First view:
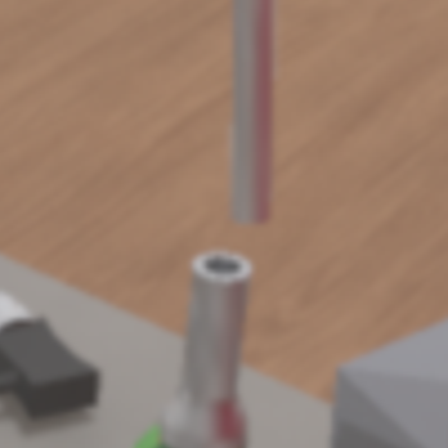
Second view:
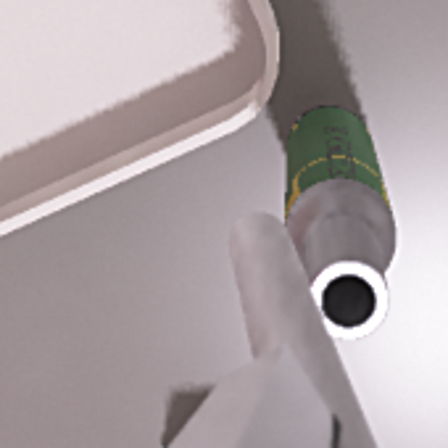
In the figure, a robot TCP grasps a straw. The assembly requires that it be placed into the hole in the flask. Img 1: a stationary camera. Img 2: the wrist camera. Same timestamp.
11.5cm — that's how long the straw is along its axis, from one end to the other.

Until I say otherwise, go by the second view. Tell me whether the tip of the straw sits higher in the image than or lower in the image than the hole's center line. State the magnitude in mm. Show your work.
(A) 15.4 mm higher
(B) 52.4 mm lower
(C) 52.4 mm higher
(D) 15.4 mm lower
Tip at (259, 242), hole at (348, 301)
Gap along the axis ≈ 22.4 mm
Pushed straight in, it lands at (262, 207)
Its miss has a component of 96.1 px up in the image
Scale that way ≈ 6.23 px/mm
Offset = 96.1 / 6.23 = 15.4 mm
Final answer: A
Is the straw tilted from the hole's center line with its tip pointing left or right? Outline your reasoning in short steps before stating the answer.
Tip at (259, 242)
50 mm back along its center line: (289, 339)
If it were straight, that would be at (249, 356)
The difference has a component of 41.3 px right
At about 9.22 px/mm, that's 41.3 / 9.22 = 4.5 mm
Its back end leans asin(4.5 / 50) = 5° that way, so its tip points left
Final answer: left
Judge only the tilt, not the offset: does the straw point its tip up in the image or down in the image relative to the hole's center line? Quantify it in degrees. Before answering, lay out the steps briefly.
Tip at (259, 242)
50 mm back along its center line: (289, 339)
If it were straight, that would be at (249, 356)
The difference has a component of 15.9 px up in the image
At about 8.8 px/mm, that's 15.9 / 8.8 = 1.8 mm
Its back end leans asin(1.8 / 50) = 2° that way, so its tip points down in the image
Final answer: 2 degrees down
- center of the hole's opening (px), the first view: (222, 265)
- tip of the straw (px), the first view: (251, 216)
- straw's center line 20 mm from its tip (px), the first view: (252, 128)
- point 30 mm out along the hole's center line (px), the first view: (236, 143)
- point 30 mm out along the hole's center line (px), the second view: (356, 361)
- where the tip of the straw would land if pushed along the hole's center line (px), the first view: (240, 308)
